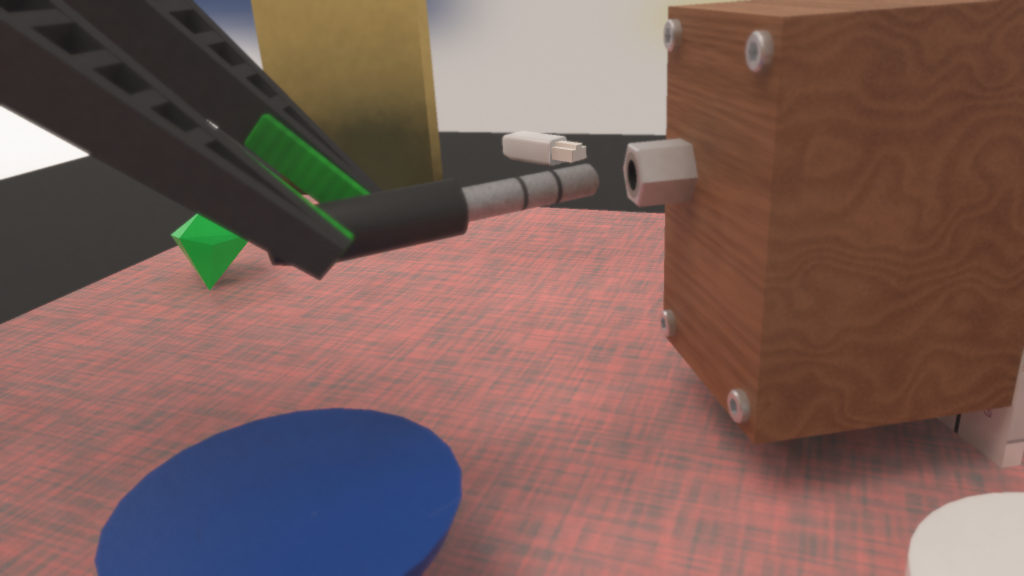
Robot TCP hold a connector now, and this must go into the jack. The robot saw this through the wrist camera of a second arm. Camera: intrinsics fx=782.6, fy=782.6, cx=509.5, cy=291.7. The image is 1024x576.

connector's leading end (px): (592, 178)
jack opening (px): (632, 175)
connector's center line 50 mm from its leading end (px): (351, 228)
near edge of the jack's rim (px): (637, 174)
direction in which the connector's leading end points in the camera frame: [0.88, -0.23, 0.42]
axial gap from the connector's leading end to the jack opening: 10.9 mm
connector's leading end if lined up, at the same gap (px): (582, 180)
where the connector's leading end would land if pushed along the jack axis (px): (645, 173)

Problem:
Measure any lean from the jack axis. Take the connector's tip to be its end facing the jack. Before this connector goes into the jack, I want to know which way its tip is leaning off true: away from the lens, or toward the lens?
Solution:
Away from the lens

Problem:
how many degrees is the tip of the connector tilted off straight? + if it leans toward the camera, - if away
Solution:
-18.5°

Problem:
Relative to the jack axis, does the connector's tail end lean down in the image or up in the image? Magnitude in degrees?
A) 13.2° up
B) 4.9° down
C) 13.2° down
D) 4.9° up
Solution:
B

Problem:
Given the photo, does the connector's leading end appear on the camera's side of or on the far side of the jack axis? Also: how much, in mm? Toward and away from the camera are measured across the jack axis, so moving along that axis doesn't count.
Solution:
camera's side, 9.0 mm

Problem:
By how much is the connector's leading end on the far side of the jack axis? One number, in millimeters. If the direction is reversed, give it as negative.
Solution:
-9.0
